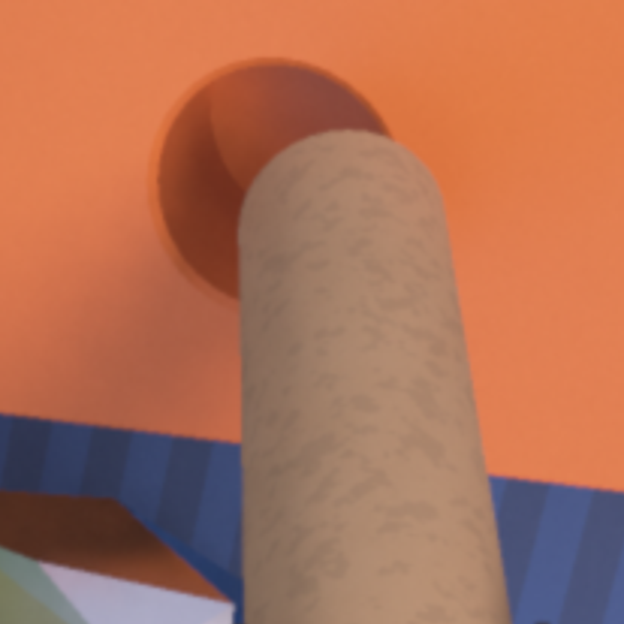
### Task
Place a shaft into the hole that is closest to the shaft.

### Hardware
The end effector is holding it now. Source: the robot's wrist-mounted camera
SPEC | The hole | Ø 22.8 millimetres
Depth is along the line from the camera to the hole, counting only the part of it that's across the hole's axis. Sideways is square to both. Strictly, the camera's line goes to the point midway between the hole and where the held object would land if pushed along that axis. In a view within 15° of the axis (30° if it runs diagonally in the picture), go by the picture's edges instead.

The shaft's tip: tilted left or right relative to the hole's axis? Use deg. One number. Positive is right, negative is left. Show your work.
Tip at (341, 219)
50 mm back along its center line: (369, 551)
If it were straight, that would be at (218, 468)
The difference has a component of 173.6 px right
At about 13.93 px/mm, that's 173.6 / 13.93 = 12.5 mm
Its back end leans asin(12.5 / 50) = 14° that way, so its tip points left
So: -14

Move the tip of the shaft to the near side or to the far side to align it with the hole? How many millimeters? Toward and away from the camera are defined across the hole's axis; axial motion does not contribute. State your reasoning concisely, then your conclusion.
Tip at (341, 219), hole at (274, 194)
Gap along the axis ≈ 6.2 mm
Pushed straight in, it lands at (352, 195)
Its miss has a component of 38.1 px to the near side
Scale that way ≈ 10.63 px/mm
Offset = 38.1 / 10.63 = 3.6 mm
So: Far side, 3.6 mm

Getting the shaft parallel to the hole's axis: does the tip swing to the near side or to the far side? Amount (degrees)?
Far side, 1°

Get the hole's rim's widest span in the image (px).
250 px

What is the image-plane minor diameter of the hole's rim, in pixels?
236 px

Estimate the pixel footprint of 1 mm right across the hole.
10.9

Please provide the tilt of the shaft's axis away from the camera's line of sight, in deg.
27°
